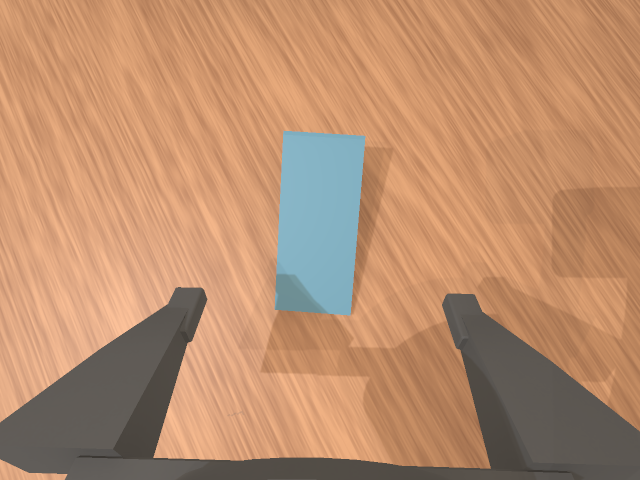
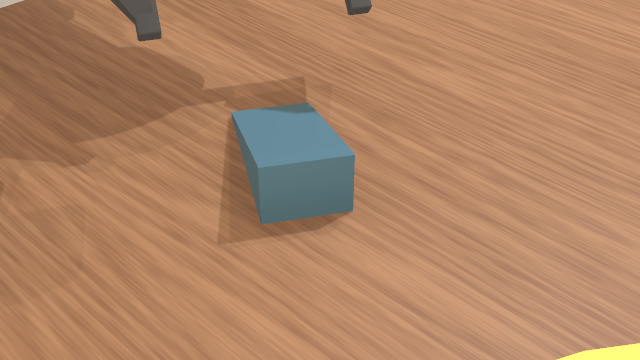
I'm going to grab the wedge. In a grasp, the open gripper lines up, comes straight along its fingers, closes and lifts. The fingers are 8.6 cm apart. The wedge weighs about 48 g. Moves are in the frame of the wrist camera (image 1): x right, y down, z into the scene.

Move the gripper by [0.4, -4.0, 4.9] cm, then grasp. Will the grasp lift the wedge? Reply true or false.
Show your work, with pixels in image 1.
Open fingertips: [248, 200] and [415, 203]
Their height above the table: 1.1 cm
Way in: clear.
The fingers overlap it by 1.3 cm from their tips.
Width at the pads: 3.8 cm
Once gripped, the pads press on it head-on.
Weight: about 48 g
Center of mass: [320, 206]
The pads can hold that.
Answer: true

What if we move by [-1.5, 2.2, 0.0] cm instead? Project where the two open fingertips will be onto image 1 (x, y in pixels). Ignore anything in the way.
[166, 353] and [402, 359]

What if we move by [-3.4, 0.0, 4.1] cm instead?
[167, 279] and [342, 283]

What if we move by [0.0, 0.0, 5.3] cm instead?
[241, 276] and [404, 280]
